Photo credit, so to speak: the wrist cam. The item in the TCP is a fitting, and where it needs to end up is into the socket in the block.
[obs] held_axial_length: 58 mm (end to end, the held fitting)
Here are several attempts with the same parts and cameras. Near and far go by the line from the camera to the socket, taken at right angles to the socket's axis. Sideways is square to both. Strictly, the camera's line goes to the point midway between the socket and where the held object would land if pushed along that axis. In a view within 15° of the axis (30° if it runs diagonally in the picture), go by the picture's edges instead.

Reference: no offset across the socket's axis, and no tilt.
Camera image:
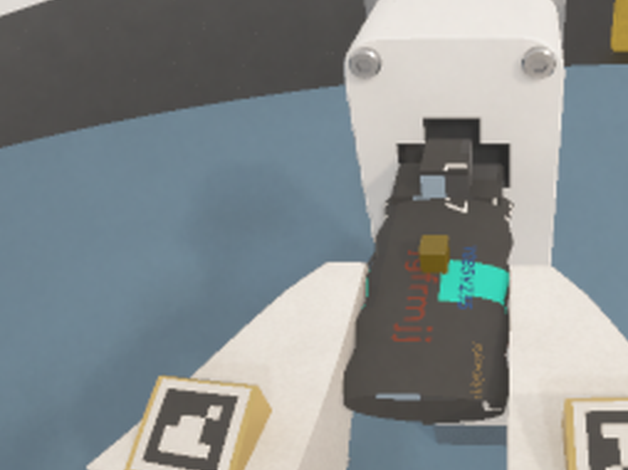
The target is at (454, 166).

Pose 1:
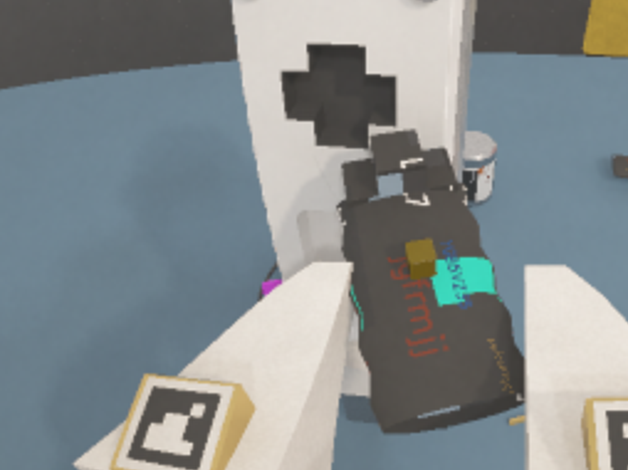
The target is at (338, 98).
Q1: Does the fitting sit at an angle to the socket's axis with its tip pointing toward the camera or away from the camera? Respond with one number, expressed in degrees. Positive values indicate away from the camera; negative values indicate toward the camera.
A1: 0
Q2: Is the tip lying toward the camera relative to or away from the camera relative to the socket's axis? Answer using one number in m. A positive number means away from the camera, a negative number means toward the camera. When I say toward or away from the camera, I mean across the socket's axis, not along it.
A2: 0.008
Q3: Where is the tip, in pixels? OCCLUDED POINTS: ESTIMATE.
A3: (394, 169)
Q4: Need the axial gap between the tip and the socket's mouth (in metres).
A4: 0.007 m

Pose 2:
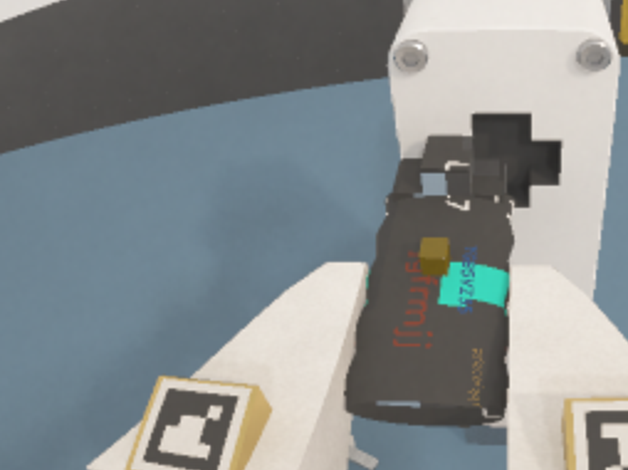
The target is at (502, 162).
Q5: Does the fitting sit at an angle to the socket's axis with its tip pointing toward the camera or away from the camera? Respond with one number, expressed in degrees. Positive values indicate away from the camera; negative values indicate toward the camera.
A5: -3
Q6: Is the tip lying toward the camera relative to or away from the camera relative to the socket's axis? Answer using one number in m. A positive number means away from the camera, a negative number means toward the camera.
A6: 0.003
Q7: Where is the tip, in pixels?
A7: (453, 174)
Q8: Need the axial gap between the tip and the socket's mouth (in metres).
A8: 0.002 m

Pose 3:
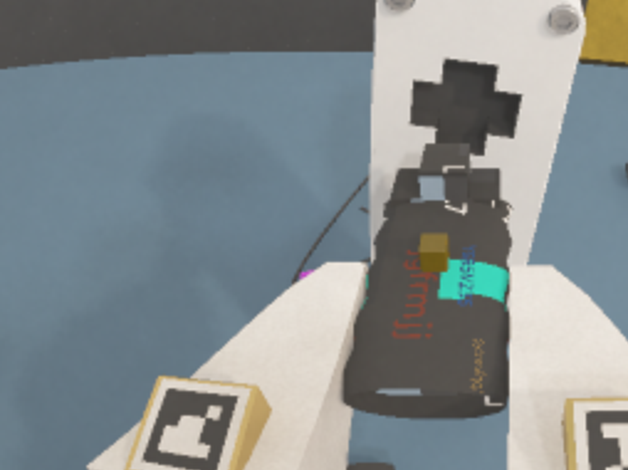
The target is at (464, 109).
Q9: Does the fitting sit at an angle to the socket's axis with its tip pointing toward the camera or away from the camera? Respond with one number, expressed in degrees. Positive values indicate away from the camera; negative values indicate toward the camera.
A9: 2
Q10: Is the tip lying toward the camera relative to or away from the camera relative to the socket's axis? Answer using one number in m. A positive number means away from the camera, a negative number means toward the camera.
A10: 0.009
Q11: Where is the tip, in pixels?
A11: (450, 184)
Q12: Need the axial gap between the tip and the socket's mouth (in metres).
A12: 0.018 m

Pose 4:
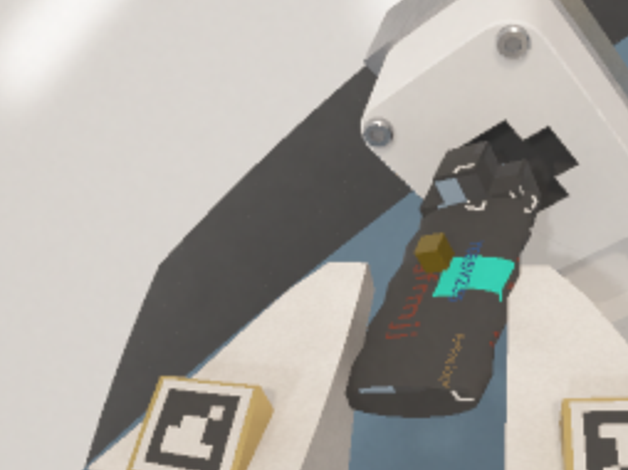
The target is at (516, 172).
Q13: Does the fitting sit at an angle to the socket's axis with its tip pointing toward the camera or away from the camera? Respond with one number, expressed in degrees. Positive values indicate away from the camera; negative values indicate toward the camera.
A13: 2
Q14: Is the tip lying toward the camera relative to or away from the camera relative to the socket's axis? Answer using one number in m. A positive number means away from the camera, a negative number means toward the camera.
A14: 0.001
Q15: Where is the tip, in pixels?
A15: (487, 185)
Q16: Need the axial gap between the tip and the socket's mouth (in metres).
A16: 0.004 m

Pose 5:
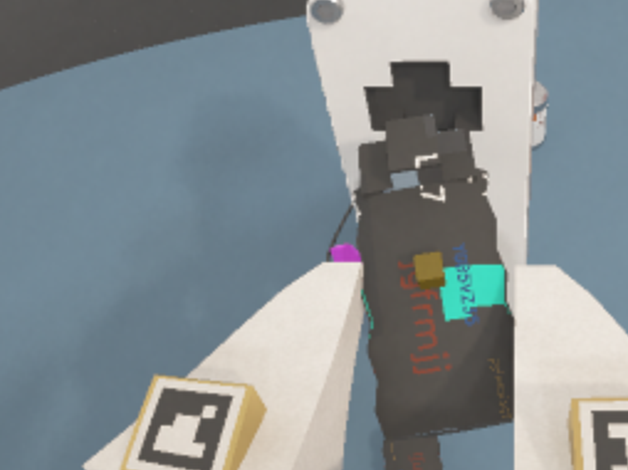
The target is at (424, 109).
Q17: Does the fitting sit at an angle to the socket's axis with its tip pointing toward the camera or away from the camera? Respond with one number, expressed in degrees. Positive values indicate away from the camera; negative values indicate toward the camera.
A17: -12
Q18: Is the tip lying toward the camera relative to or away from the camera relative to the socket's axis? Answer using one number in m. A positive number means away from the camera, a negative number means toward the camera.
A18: 0.000
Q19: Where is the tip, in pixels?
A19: (415, 147)
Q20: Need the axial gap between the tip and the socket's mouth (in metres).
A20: 0.013 m

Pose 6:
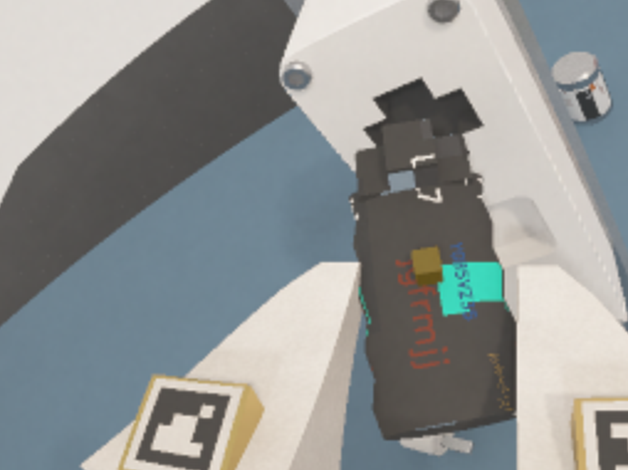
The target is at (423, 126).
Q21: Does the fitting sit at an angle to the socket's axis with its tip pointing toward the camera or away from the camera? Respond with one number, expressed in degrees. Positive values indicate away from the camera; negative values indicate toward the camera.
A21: -9
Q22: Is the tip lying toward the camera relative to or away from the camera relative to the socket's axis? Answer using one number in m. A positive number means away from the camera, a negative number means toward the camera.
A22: -0.004
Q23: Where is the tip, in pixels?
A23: (411, 155)
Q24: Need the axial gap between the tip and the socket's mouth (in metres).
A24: 0.015 m

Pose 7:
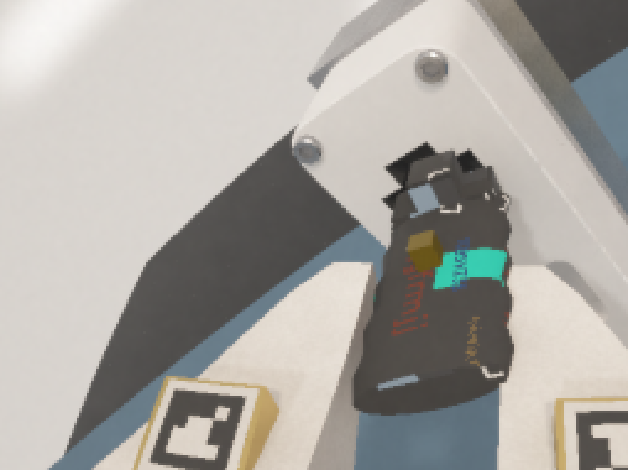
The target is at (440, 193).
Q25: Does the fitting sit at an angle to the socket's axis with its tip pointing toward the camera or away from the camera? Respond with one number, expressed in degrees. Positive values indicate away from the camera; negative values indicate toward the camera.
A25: 8
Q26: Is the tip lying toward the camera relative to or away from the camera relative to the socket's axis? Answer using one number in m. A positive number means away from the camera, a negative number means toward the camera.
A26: -0.001
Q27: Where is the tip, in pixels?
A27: (451, 195)
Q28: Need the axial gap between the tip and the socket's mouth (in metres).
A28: 0.002 m
